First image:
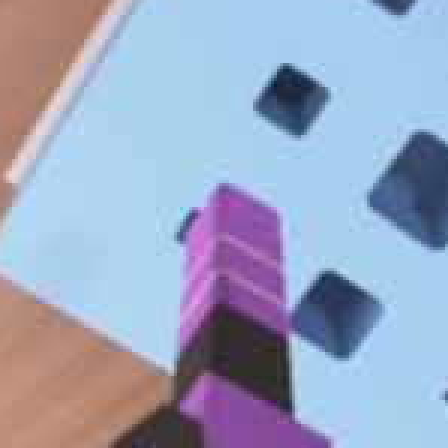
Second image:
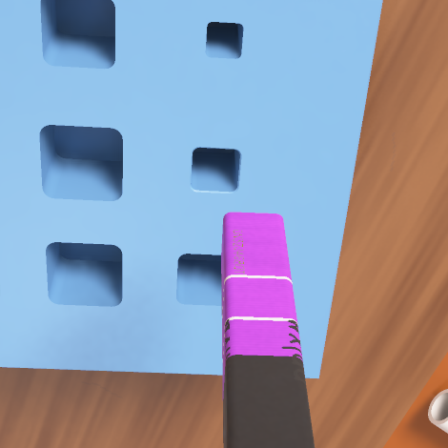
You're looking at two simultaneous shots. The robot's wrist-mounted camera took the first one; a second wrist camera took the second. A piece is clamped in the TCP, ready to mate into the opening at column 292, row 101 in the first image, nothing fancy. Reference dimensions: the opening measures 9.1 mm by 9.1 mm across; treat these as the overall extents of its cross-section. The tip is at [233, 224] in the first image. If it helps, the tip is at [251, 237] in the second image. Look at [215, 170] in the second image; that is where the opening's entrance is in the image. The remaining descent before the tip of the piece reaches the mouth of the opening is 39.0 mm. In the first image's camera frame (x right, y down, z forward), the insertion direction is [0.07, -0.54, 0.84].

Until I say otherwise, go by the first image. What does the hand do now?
Move the piece 9 mm right and 5 mm to the near side. Then push it straight in.
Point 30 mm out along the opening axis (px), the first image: [300, 162]
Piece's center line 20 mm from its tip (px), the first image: [232, 294]
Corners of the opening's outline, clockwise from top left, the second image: [192, 147], [240, 150], [237, 192], [190, 190]
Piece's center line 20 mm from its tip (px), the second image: [257, 316]
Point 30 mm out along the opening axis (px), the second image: [218, 254]
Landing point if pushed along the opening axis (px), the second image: [240, 128]
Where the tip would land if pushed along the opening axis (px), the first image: [236, 133]
